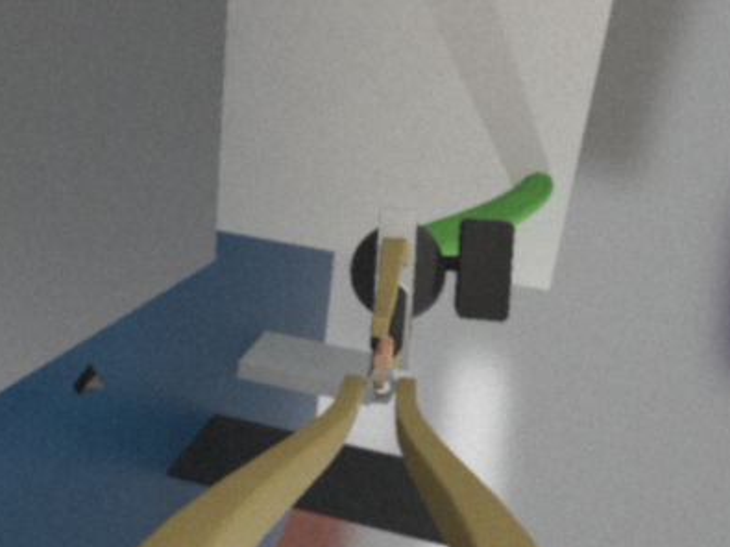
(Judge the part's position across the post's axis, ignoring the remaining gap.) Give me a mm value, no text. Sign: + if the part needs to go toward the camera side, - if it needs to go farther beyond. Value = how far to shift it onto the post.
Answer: 6
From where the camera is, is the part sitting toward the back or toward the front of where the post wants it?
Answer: back
